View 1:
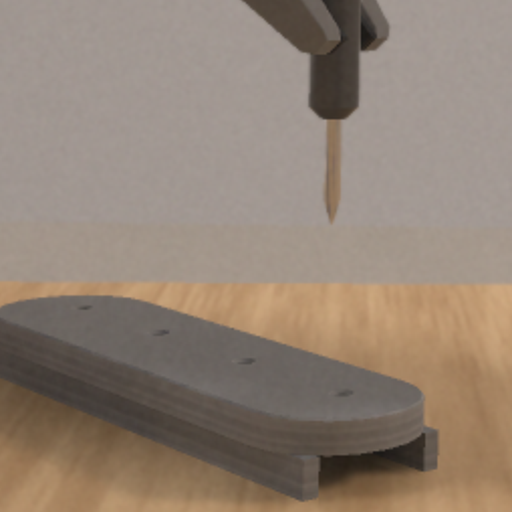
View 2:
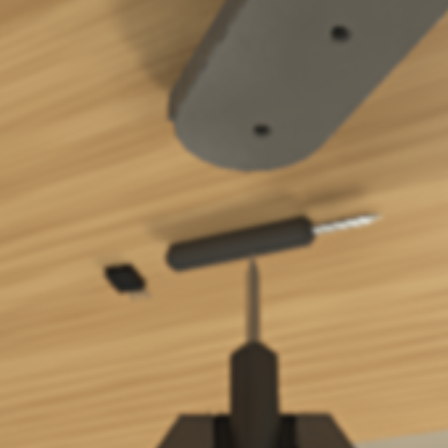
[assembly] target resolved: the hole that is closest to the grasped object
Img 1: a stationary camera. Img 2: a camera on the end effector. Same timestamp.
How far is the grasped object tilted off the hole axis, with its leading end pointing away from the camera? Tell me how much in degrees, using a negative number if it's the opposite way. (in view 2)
1
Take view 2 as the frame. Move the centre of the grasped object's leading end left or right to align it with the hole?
Right
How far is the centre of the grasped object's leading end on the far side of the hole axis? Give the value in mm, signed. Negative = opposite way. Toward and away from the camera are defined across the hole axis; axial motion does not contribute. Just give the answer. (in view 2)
-2.1
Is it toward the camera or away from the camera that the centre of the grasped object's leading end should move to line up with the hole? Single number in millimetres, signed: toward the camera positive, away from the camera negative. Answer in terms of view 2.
-2.1
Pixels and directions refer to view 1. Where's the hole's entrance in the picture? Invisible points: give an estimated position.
(341, 392)
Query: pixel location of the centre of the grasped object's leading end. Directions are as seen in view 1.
(331, 224)
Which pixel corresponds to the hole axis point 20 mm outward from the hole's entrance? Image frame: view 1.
(346, 277)
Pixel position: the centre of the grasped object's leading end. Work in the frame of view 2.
(252, 254)
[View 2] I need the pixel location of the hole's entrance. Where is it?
(261, 131)
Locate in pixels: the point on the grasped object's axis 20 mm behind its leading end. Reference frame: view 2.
(253, 356)
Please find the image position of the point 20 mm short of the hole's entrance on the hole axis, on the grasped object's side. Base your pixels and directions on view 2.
(263, 216)
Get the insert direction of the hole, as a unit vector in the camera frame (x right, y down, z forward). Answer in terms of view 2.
[0.00, -0.88, 0.47]
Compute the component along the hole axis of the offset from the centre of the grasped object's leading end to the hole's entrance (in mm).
29.3
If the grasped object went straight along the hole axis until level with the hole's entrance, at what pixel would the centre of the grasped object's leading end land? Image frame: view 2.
(250, 125)
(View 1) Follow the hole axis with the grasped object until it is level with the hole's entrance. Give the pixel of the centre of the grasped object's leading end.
(324, 394)
